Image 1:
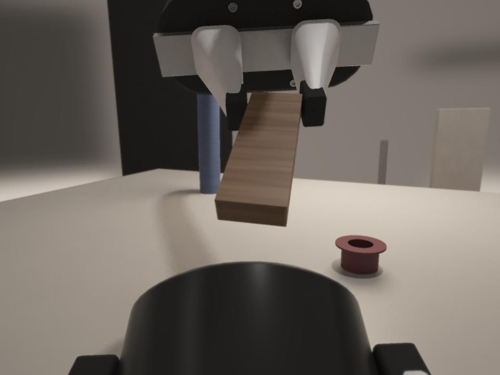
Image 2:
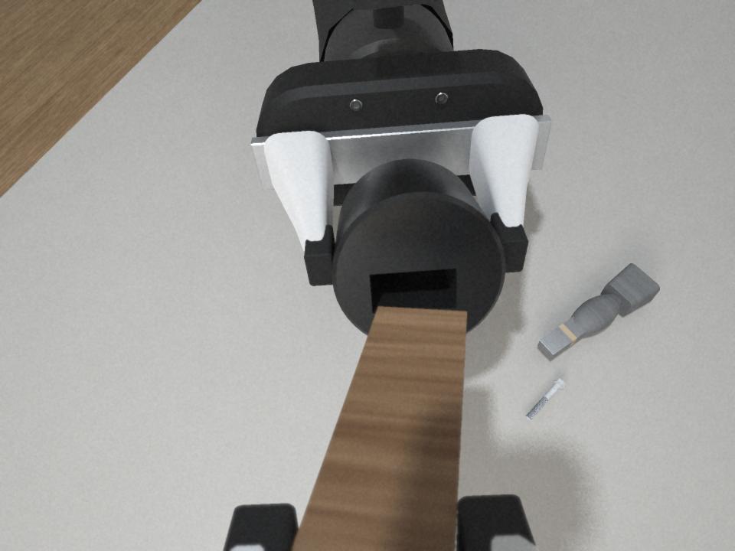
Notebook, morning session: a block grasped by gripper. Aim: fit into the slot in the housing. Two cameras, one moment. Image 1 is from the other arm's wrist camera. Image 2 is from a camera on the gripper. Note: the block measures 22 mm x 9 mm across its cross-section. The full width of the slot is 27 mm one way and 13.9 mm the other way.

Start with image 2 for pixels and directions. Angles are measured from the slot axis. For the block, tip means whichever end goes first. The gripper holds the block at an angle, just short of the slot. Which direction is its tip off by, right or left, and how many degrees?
Right, 12 degrees
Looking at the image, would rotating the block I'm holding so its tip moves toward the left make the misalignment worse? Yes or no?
No
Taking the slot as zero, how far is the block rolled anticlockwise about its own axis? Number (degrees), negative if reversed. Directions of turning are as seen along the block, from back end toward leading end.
-1
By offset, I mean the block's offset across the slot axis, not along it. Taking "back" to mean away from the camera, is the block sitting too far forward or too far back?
too far forward
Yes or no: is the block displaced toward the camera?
Yes
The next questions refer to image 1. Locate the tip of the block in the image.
[250, 215]
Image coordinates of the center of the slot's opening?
[253, 328]
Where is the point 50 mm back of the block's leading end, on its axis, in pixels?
[271, 124]
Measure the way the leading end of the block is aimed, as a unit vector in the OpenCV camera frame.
[-0.17, 0.68, -0.71]
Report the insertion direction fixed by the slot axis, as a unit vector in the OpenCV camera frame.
[0.03, 0.70, -0.72]
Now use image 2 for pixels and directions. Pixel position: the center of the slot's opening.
[413, 291]
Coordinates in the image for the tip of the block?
[422, 322]
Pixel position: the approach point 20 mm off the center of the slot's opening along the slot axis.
[419, 324]
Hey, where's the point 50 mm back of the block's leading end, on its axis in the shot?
[391, 479]
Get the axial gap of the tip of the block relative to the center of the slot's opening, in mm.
32 mm
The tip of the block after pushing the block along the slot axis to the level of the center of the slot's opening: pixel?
[411, 270]
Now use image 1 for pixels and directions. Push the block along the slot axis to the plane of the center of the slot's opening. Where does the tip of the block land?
[254, 315]
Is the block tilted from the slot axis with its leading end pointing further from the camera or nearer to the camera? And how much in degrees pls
nearer, 1°
